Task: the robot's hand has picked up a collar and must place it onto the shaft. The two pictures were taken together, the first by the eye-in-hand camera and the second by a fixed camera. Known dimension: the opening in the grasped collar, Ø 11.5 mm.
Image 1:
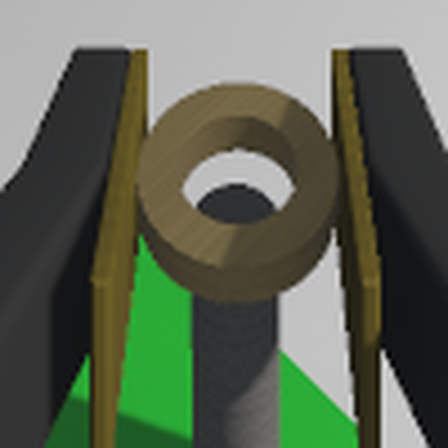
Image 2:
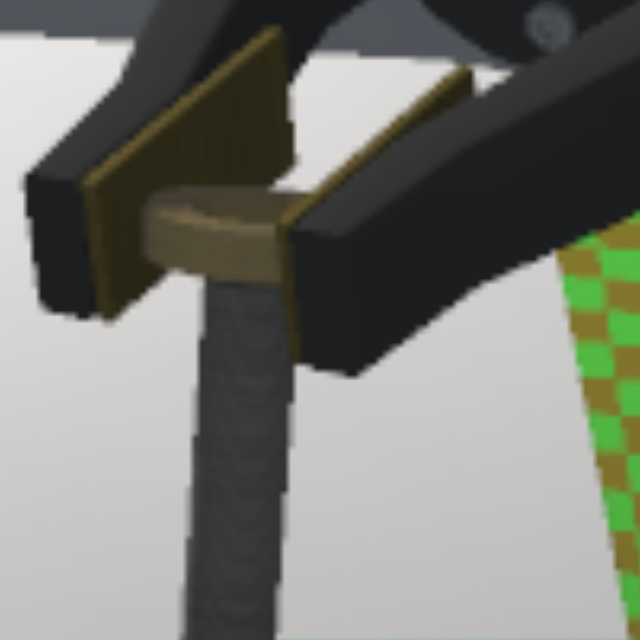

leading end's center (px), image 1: (238, 204)
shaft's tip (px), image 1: (235, 226)
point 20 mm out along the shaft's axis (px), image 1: (234, 66)
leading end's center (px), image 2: (247, 258)
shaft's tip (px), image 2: (252, 279)
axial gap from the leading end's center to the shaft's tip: 2 mm
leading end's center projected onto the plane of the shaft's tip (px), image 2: (245, 280)
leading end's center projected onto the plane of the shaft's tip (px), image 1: (238, 219)
